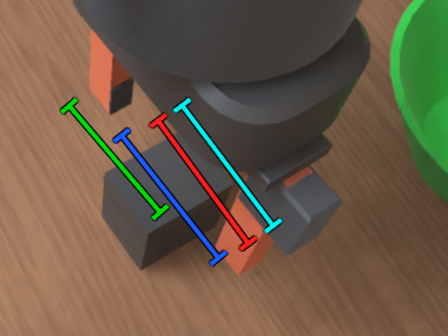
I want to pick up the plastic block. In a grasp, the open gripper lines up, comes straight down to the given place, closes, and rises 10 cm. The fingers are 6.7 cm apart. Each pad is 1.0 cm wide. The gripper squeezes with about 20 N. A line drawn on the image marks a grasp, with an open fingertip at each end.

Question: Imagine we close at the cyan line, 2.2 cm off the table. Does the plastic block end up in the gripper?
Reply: No
